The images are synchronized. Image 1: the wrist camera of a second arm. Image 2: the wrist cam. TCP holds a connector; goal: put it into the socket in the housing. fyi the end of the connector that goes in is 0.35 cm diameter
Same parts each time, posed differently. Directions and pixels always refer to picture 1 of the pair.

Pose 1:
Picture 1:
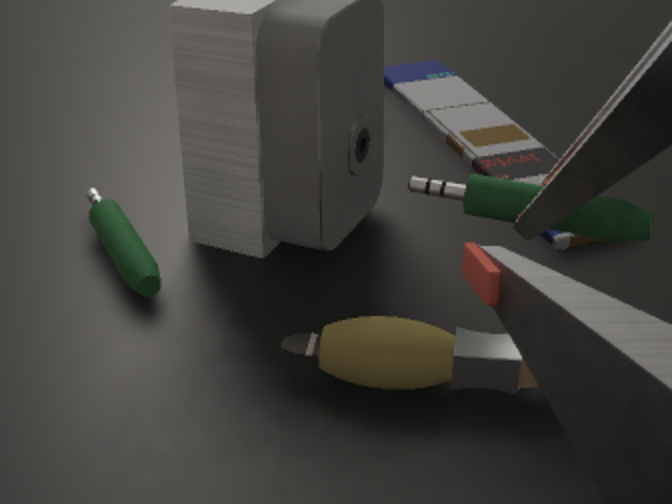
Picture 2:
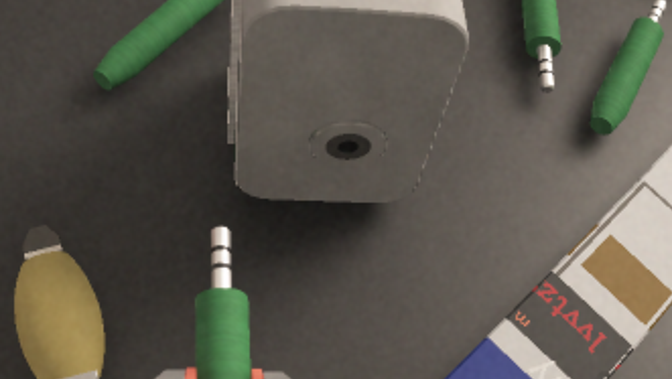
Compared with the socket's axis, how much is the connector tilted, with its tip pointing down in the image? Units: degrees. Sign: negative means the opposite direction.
2

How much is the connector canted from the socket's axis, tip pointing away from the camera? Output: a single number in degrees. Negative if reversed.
-1

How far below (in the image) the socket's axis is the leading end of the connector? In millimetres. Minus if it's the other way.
7

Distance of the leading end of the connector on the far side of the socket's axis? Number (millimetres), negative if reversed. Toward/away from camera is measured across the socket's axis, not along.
-24

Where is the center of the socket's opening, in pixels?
(362, 145)

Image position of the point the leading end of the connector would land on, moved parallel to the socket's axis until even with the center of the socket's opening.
(319, 165)

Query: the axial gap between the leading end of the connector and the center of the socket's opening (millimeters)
23

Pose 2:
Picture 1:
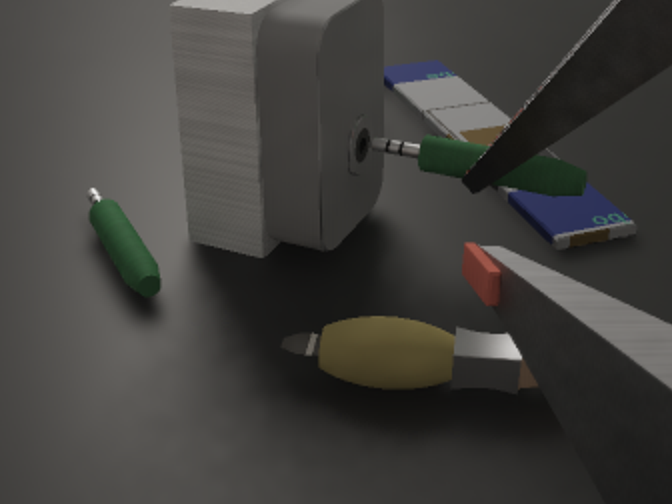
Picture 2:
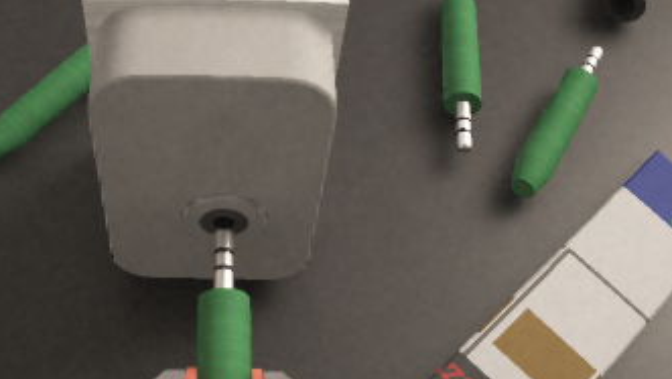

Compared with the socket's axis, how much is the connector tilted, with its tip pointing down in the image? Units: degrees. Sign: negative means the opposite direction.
0

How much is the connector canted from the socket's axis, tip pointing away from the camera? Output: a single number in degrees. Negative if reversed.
-1

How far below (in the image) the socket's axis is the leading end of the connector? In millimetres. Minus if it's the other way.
-1

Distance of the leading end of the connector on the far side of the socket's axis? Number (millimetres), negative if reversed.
0

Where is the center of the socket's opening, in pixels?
(362, 145)

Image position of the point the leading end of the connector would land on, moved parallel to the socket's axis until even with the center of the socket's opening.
(362, 141)

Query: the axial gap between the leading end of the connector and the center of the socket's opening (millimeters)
3

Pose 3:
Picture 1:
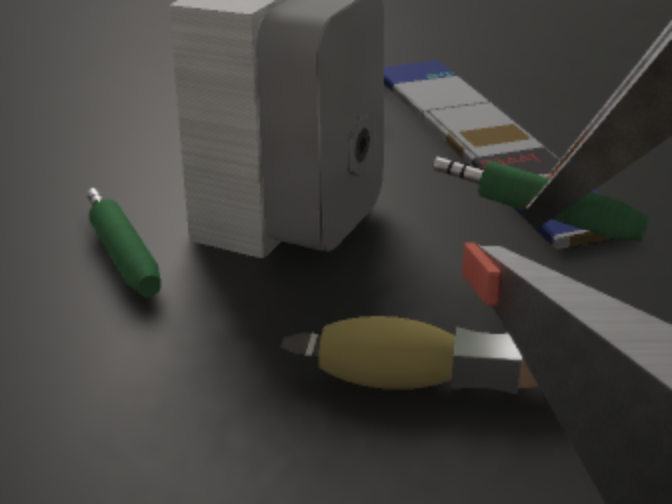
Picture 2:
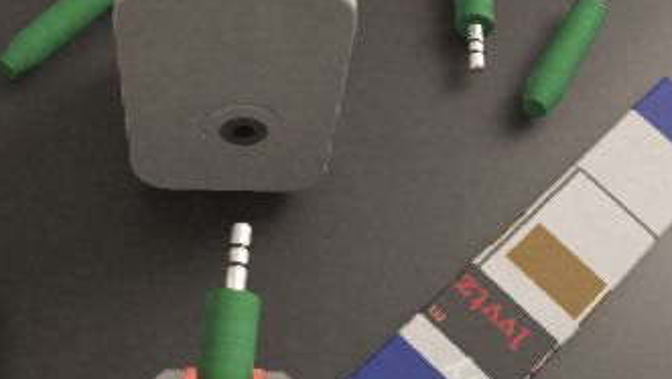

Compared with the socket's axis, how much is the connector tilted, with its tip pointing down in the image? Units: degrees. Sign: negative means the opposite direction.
-5

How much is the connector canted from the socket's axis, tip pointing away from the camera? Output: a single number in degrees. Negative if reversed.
3

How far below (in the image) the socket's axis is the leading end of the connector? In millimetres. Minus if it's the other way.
1

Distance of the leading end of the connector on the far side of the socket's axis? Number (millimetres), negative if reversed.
0

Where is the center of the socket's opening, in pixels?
(362, 145)

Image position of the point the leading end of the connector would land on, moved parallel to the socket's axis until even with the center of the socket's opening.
(362, 149)

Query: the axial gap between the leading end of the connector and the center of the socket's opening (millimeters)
20

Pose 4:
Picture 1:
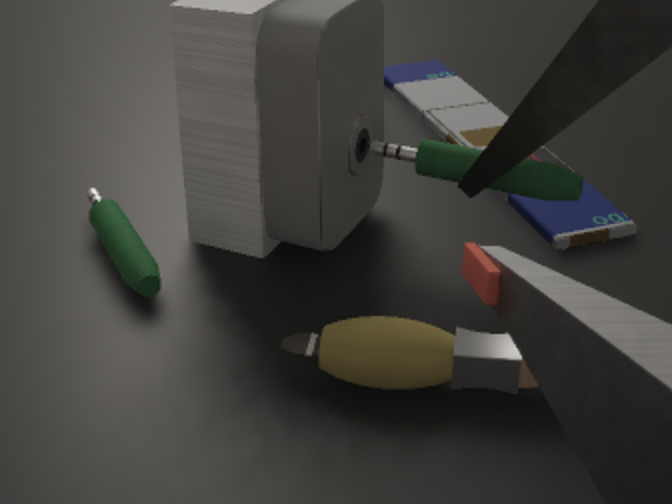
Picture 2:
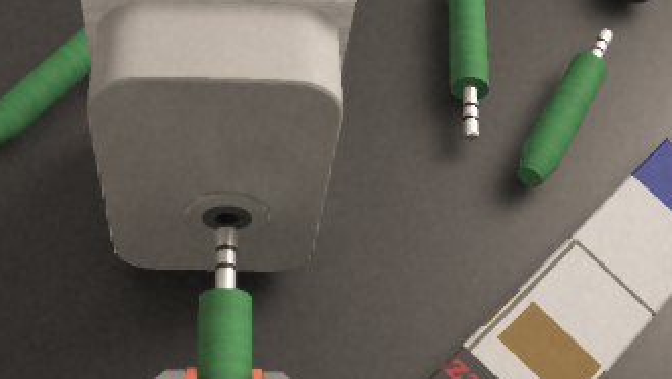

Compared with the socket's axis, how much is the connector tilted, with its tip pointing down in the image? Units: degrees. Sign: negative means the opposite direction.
0

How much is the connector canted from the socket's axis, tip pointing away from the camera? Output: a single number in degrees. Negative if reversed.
0

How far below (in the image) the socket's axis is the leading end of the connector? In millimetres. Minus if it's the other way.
0

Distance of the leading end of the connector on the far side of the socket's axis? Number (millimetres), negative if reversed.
0

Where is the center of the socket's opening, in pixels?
(362, 145)

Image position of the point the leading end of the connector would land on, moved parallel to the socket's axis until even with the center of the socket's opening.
(362, 145)

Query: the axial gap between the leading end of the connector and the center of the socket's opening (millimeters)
2

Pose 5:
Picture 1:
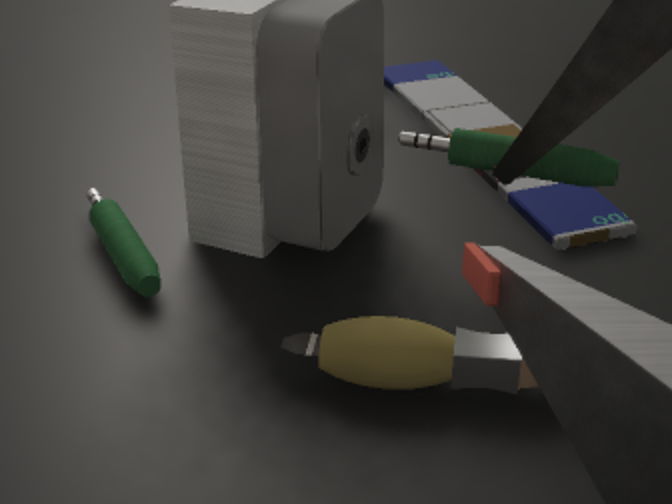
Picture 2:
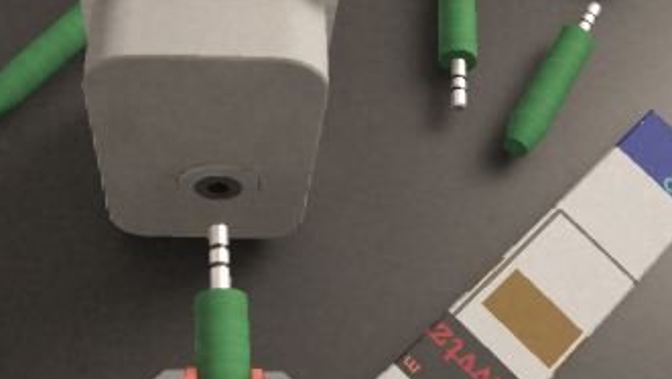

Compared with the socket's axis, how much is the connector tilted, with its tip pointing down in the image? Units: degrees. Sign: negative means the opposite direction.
2

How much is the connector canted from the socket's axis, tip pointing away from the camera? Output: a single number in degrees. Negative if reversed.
-2

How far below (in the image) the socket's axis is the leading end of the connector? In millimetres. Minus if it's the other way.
-4

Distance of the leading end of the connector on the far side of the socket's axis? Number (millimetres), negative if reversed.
-2

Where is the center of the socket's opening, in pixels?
(362, 145)

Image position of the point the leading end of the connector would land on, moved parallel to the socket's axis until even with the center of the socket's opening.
(362, 131)

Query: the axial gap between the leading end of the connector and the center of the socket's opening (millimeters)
10

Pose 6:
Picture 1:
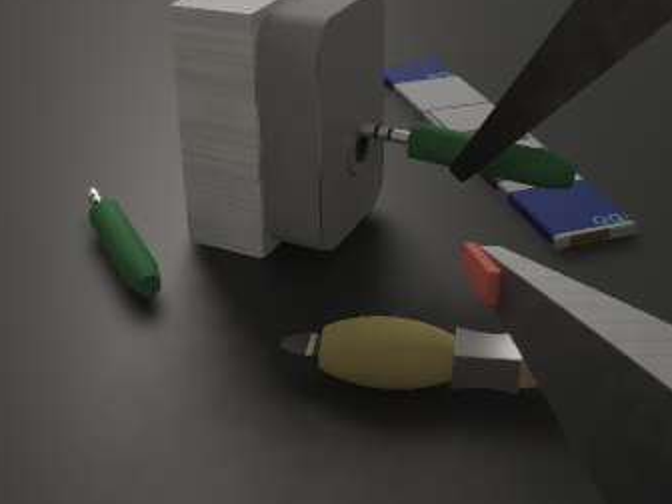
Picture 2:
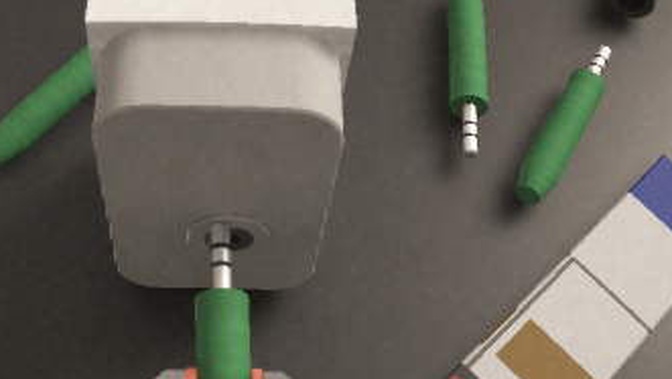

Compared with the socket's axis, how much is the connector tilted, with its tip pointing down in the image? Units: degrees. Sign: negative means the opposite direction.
-2

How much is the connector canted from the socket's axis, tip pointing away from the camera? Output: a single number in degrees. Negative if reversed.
-3

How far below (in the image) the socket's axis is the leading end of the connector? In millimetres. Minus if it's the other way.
-4

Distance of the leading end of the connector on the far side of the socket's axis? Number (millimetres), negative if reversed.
-4

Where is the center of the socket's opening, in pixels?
(362, 145)

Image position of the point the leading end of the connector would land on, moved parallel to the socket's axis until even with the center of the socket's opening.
(359, 127)

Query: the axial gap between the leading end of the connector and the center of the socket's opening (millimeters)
0
